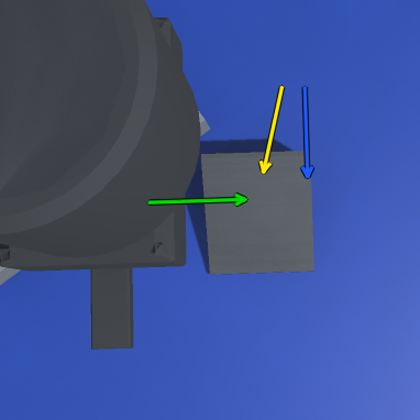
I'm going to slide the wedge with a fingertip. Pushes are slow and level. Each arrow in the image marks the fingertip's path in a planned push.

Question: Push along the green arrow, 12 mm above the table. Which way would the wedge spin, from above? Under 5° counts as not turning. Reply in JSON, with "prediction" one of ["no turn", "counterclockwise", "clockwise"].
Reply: {"prediction": "no turn"}
